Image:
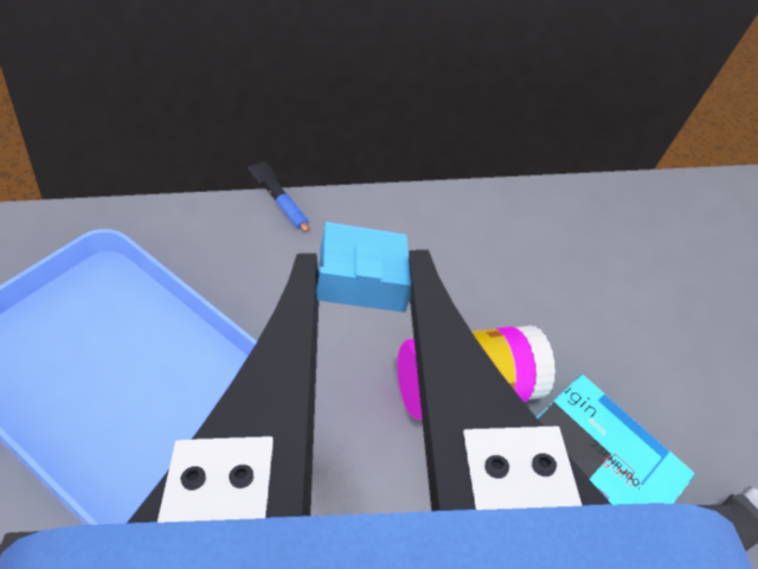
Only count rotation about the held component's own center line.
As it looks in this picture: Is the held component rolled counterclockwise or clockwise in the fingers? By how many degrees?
Clockwise, 13.2°
